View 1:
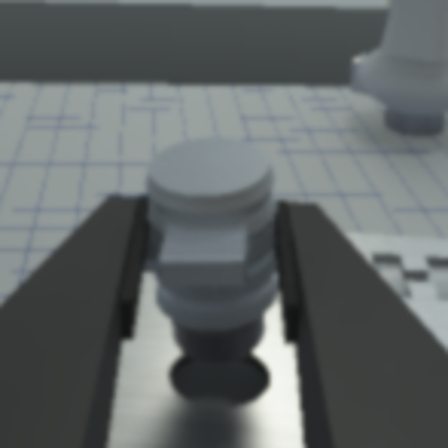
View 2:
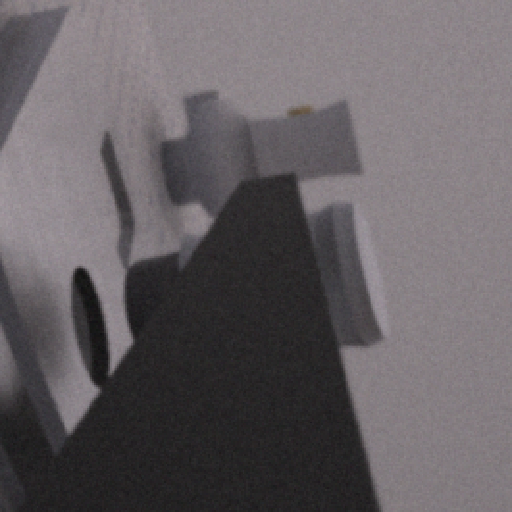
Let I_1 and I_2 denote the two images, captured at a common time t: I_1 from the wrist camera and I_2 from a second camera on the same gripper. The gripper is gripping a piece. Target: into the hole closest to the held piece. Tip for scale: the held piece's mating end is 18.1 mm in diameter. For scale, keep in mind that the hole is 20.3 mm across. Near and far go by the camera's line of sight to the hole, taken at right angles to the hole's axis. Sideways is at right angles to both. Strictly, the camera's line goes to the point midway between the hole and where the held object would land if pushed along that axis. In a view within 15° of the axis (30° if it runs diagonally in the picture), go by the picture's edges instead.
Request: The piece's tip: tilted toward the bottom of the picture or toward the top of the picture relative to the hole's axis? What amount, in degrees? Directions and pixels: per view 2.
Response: 1° down
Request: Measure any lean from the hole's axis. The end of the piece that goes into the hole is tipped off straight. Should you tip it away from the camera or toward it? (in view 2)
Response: toward
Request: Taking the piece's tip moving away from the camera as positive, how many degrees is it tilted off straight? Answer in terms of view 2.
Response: 8°
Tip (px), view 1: (219, 333)
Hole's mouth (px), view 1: (220, 375)
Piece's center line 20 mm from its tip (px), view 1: (213, 244)
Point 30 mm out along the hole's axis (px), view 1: (226, 234)
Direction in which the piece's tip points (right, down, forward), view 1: [0.04, 0.93, 0.37]
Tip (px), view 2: (145, 315)
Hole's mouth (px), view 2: (91, 327)
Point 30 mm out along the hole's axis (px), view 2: (275, 295)
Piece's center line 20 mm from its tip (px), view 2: (266, 292)
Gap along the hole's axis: 0.91 cm
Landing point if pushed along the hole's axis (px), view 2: (90, 324)
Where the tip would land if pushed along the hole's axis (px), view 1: (217, 374)
